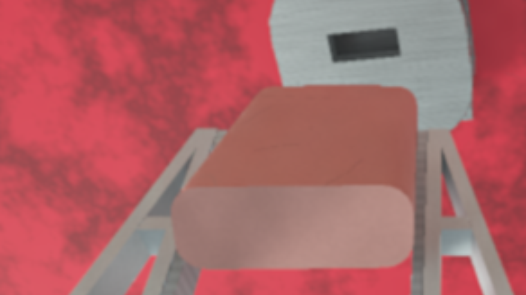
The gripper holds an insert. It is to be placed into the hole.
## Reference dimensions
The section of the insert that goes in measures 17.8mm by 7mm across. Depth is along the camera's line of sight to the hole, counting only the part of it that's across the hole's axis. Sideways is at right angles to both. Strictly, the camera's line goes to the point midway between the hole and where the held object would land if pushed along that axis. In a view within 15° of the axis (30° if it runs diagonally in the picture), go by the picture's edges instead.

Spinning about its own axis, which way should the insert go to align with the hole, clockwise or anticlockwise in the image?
It should go anticlockwise.
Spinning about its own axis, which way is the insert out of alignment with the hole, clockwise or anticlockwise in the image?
It's out clockwise.
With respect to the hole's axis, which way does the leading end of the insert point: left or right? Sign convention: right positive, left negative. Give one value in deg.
-1
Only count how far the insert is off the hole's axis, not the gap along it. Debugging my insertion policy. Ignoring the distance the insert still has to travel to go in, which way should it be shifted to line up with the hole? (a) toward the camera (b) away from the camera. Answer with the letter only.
a
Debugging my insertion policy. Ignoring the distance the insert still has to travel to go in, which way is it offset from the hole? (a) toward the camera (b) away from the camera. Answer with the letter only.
b
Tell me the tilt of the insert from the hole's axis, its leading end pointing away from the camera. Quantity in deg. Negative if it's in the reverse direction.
9
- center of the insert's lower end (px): (343, 98)
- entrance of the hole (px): (364, 45)
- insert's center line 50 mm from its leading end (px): (305, 197)
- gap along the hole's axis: 28 mm
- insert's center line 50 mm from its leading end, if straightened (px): (280, 233)
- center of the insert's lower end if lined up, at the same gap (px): (342, 91)
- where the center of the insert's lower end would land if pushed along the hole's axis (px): (365, 51)
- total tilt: 10 deg
